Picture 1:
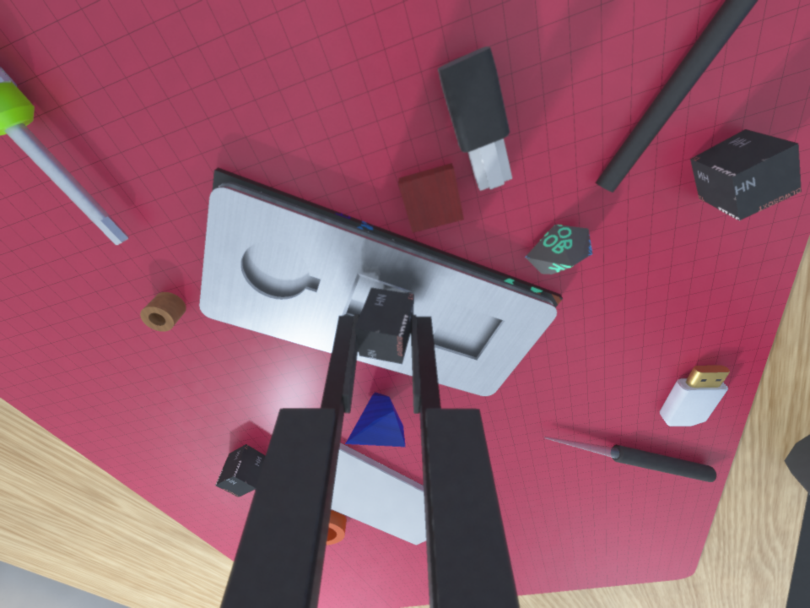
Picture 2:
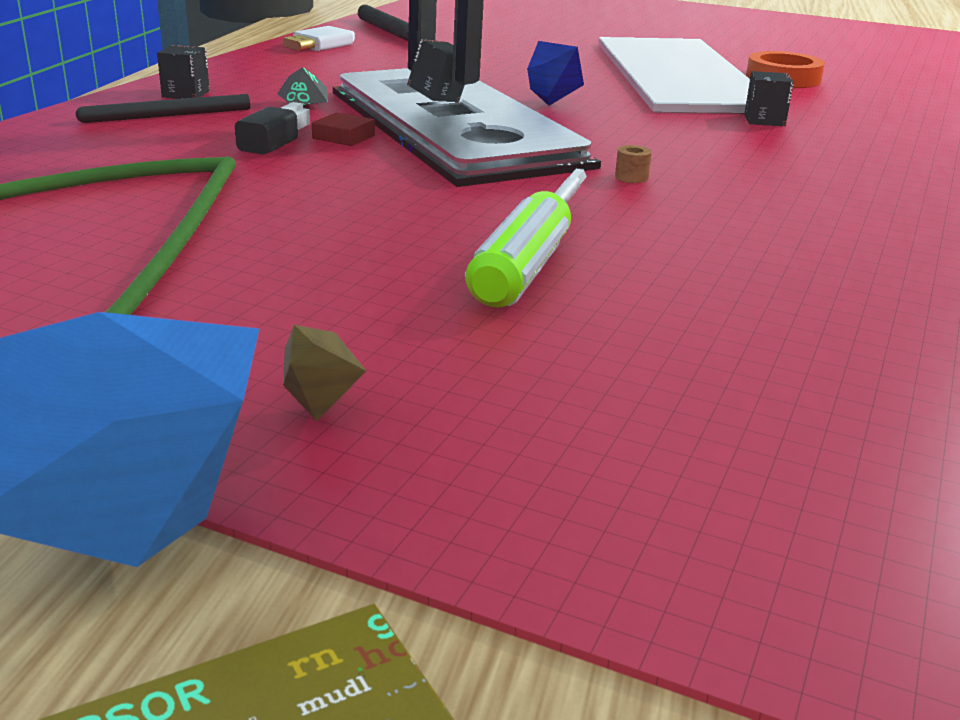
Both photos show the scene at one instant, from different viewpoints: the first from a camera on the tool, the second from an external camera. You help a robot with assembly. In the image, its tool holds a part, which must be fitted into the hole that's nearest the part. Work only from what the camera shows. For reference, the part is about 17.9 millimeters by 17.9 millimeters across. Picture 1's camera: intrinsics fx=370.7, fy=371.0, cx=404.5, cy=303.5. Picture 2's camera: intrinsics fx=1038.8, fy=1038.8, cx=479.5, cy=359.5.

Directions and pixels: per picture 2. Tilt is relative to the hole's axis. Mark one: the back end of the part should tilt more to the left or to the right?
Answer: left
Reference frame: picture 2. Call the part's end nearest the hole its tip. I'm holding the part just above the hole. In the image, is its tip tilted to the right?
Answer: No
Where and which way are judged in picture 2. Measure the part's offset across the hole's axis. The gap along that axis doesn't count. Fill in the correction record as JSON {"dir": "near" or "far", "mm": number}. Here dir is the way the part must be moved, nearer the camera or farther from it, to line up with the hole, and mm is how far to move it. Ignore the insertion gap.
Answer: {"dir": "near", "mm": 3.0}
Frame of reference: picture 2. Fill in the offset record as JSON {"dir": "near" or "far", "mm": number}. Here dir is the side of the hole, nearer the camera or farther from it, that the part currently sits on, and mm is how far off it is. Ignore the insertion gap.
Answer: {"dir": "far", "mm": 3.0}
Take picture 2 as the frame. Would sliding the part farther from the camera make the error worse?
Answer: Yes
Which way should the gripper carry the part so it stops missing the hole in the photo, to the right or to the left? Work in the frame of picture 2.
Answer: It should carry it to the right.
